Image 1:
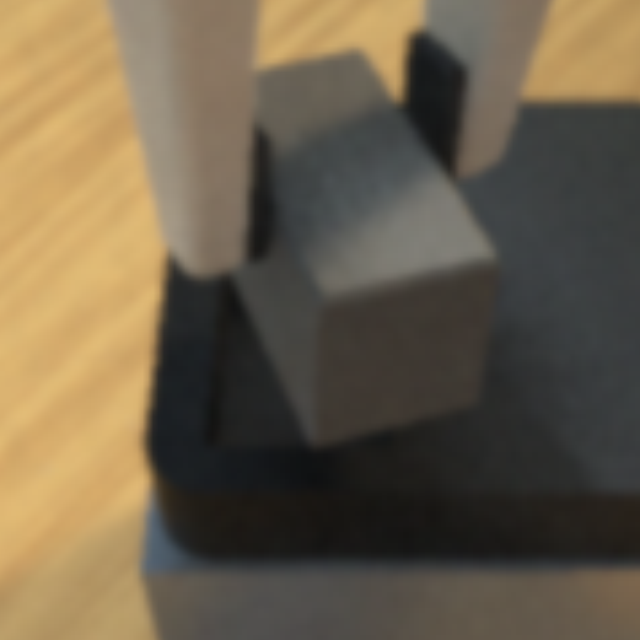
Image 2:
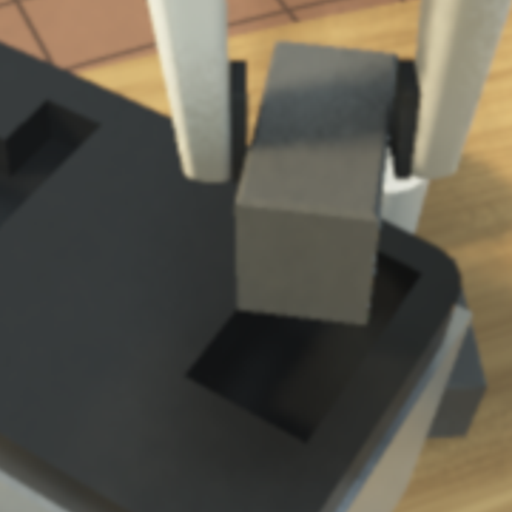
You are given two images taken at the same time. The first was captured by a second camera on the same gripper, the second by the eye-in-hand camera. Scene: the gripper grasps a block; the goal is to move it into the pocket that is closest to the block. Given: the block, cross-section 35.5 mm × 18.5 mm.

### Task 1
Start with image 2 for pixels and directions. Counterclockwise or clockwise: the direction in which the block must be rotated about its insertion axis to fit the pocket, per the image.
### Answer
clockwise

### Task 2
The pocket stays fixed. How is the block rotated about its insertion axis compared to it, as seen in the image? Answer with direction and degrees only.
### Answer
counterclockwise 22.0 degrees

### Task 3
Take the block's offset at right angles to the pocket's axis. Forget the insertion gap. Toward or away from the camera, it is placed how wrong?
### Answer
Too far away from the camera

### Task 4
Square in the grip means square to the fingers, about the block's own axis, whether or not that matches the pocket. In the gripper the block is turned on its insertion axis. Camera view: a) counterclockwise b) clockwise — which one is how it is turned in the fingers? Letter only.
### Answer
b

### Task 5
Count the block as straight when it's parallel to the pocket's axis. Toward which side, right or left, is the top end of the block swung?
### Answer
left

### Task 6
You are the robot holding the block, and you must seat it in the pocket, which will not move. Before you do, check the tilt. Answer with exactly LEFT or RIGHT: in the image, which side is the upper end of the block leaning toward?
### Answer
LEFT

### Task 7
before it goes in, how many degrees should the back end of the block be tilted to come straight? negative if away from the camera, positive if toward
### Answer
+2.5°

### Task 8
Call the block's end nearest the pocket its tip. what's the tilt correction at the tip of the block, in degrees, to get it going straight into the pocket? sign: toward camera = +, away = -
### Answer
-2.5°

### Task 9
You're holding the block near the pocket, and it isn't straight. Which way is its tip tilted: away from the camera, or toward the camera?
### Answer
toward
